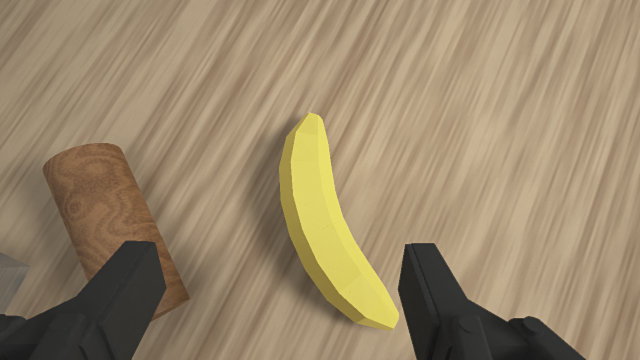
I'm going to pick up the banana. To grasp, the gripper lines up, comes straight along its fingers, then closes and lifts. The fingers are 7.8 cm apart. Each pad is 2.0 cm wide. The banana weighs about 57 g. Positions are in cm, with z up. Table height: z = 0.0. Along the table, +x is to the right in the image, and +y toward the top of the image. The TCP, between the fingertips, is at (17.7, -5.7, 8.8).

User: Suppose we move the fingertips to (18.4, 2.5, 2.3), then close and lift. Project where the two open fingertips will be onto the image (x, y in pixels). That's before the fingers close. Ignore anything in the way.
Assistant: (236, 107) and (378, 109)

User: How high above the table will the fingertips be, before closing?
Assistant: 2.3 cm

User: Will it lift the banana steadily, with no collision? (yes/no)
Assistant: no

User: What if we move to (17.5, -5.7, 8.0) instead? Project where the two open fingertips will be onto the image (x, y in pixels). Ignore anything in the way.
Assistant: (162, 264) and (388, 266)

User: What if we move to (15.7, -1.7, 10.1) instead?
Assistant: (88, 134) and (339, 138)

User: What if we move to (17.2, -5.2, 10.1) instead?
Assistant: (126, 248) and (392, 250)

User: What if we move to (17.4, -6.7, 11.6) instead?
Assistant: (96, 311) and (417, 313)

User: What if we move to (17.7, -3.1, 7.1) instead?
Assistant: (185, 194) and (387, 196)

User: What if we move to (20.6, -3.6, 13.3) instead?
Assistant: (220, 171) and (578, 175)
